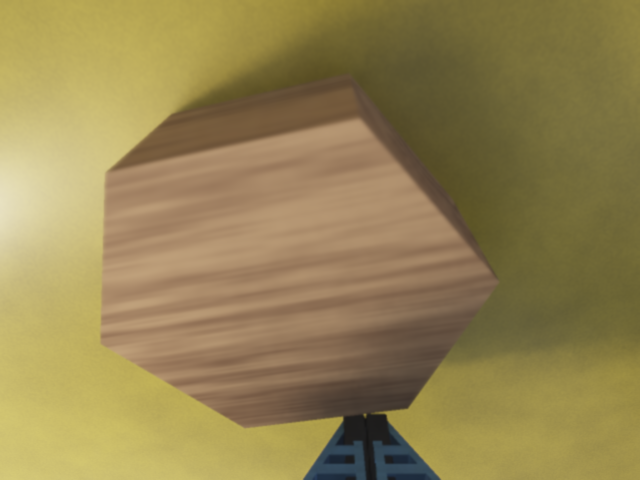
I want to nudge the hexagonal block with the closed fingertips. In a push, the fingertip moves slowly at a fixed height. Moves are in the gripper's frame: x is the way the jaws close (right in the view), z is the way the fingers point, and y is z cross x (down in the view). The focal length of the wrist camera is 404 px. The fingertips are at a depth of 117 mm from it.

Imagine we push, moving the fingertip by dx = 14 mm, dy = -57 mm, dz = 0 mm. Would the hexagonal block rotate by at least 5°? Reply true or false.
true
